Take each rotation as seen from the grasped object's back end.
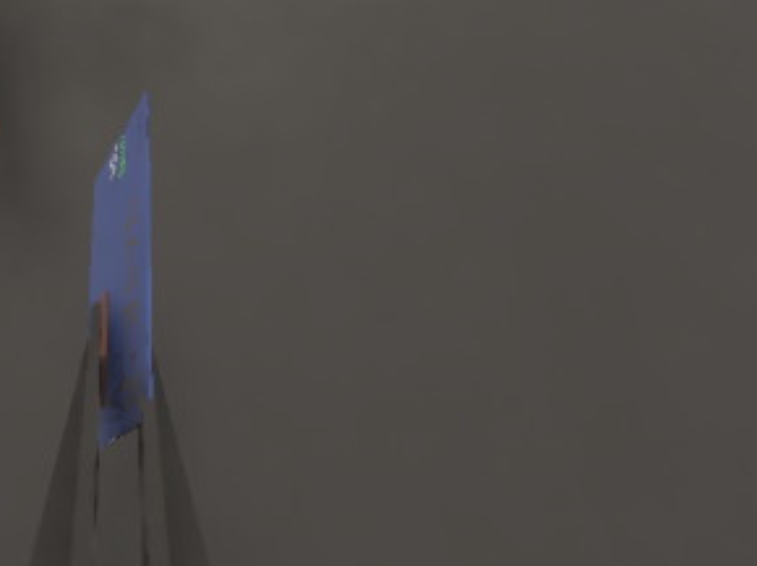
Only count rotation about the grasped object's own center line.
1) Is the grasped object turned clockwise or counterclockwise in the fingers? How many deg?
17 degrees clockwise
